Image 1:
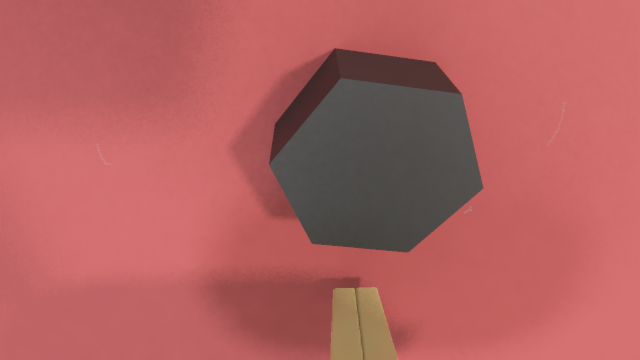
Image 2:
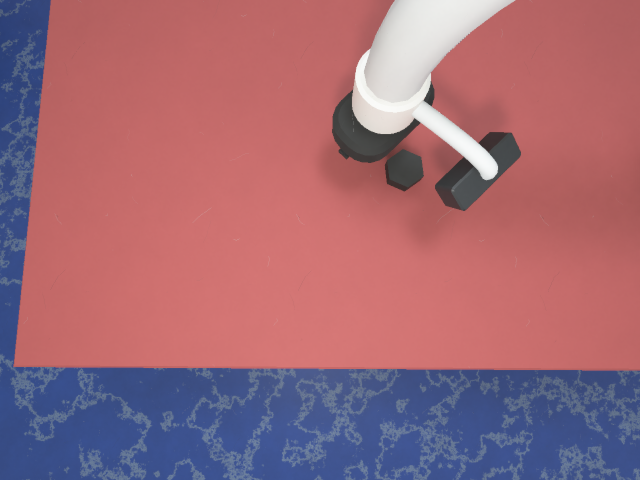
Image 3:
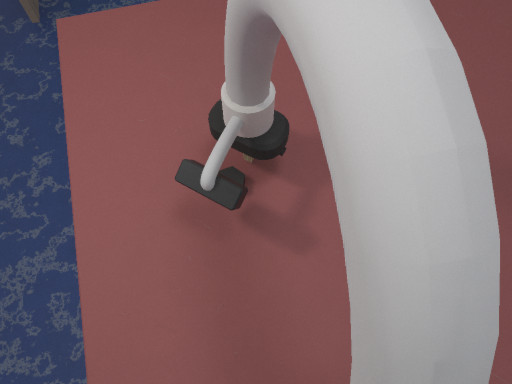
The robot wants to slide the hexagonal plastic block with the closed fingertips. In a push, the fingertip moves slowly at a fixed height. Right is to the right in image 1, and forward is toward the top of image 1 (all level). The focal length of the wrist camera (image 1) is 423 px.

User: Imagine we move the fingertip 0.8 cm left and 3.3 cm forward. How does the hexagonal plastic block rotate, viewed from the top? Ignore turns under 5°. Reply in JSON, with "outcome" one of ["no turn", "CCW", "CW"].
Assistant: {"outcome": "CW"}
